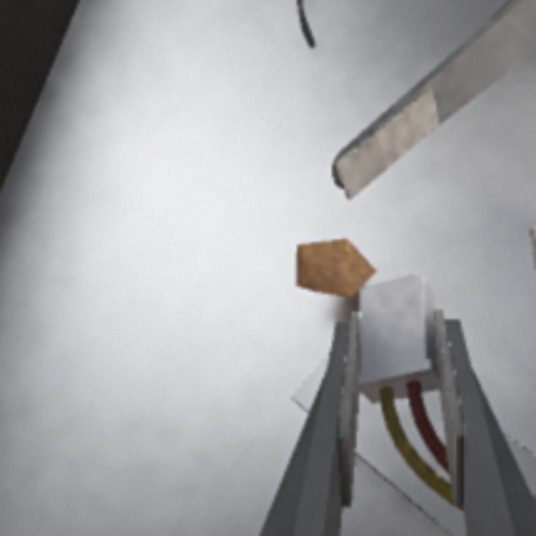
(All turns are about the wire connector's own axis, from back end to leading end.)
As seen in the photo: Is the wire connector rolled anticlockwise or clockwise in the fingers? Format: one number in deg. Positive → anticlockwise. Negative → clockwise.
21.6
